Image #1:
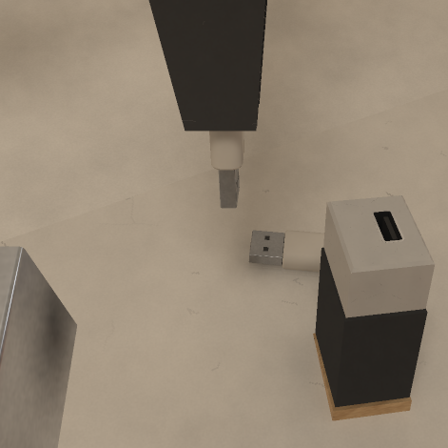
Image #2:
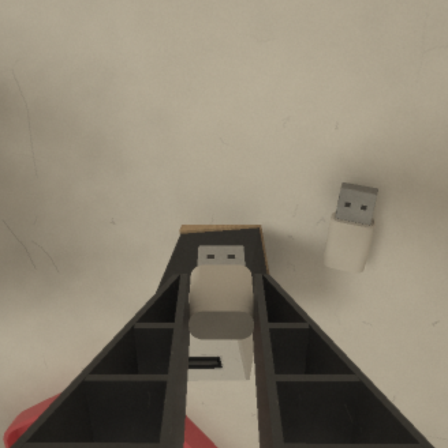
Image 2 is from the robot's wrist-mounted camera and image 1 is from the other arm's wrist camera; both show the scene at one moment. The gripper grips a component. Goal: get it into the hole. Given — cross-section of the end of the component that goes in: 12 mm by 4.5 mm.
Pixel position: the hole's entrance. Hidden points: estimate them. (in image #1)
[387, 225]
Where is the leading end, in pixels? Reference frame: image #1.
[230, 197]
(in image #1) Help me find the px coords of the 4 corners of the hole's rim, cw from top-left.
[372, 212], [390, 210], [402, 239], [384, 241]
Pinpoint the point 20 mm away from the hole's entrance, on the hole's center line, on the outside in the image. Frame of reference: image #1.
[396, 166]
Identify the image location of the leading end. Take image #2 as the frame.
[221, 252]
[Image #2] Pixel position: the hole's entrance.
[201, 362]
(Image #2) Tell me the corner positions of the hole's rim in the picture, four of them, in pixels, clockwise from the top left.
[180, 357], [219, 356], [222, 368], [184, 369]
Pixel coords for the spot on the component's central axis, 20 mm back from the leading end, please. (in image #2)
[221, 296]
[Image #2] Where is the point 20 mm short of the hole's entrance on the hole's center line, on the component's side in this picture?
[188, 410]
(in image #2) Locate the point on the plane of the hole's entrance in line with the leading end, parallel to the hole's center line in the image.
[222, 246]
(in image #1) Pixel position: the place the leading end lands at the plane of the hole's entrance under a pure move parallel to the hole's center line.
[230, 206]
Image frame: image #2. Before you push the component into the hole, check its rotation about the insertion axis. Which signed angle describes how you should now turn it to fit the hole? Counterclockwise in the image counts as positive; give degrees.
+10°
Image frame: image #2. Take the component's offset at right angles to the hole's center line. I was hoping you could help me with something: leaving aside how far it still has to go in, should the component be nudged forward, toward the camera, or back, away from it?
back
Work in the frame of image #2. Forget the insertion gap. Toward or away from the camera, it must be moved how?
Away from the camera
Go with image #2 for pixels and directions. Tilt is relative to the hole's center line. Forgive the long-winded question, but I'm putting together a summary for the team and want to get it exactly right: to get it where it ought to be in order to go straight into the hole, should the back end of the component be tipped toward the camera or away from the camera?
Away
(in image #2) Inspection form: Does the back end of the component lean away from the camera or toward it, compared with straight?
The back end leans 4° toward the camera.
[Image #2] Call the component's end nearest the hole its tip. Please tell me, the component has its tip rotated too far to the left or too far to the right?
Too far to the left.
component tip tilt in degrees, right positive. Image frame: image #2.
-9
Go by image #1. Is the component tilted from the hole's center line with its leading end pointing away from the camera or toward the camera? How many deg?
Toward, 9 degrees
